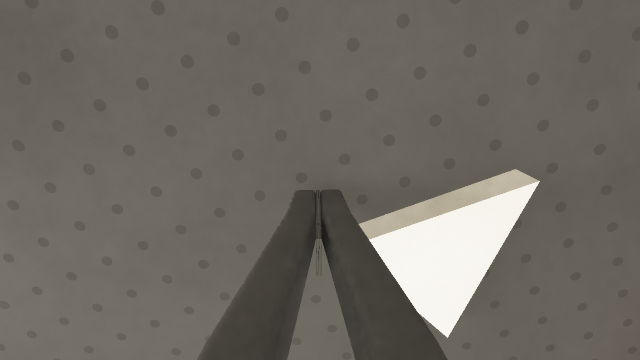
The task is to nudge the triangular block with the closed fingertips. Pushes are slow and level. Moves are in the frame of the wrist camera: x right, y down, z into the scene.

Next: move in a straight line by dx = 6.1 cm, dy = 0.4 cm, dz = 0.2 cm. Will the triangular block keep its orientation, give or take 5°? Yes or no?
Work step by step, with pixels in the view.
The push goes from (318, 204) to (453, 213).
In the view, it goes mostly right.
The center of mass is at (435, 250).
The push's line passes above the center of mass.
Pushing right, above the center of mass, turns it clockwise.
Answer: No

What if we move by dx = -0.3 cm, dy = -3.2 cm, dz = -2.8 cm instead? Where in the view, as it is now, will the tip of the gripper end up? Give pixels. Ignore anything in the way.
(309, 118)
